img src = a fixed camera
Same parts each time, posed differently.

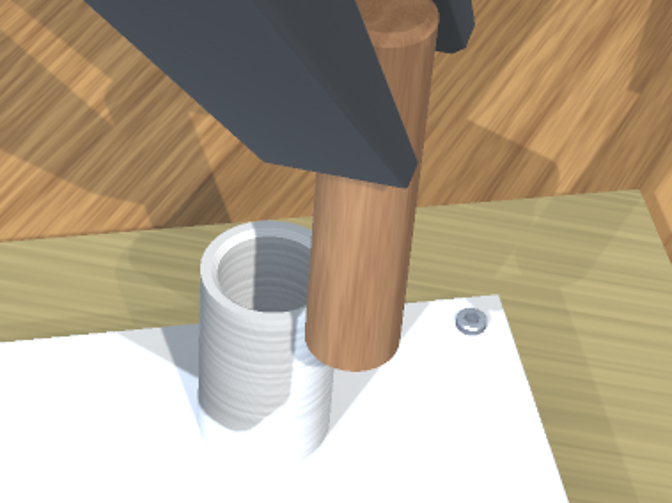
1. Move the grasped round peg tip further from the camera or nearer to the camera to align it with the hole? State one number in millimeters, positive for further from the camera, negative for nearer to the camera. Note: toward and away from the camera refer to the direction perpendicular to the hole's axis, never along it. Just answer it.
12
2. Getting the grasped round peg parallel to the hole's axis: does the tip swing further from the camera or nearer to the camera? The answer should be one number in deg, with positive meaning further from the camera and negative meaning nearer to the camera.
0.0
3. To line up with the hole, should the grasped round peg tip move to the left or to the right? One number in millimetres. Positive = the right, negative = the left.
-10
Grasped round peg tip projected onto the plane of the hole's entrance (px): (351, 343)

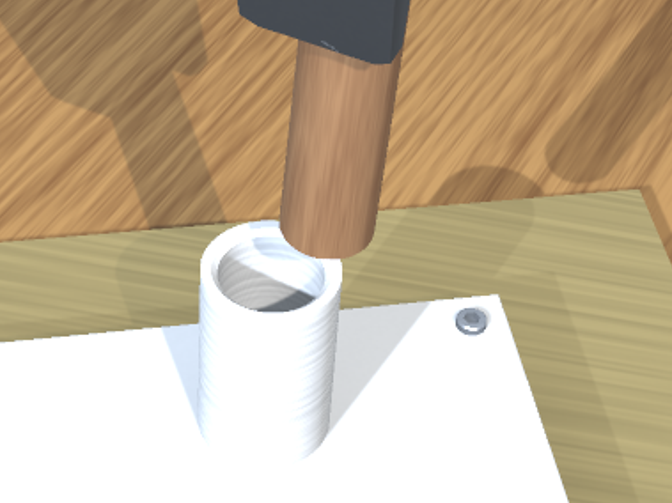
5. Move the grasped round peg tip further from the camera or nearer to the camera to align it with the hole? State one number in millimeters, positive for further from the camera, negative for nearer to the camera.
2
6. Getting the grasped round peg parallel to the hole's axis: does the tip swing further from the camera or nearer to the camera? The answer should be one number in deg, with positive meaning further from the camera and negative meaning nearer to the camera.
-2.6
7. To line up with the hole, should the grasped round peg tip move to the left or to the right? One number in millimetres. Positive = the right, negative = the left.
-6
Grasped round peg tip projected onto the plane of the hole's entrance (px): (321, 286)

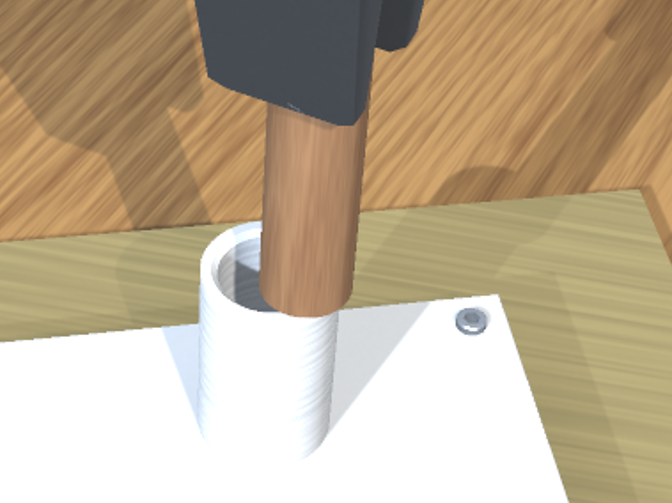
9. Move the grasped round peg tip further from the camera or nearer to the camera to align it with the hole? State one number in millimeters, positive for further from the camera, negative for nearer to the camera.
3
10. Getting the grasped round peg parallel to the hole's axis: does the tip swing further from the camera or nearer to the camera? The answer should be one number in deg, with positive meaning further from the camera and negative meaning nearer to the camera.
0.0
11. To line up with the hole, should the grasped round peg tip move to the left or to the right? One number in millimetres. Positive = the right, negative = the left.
-4
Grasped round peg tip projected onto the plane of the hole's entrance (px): (305, 291)
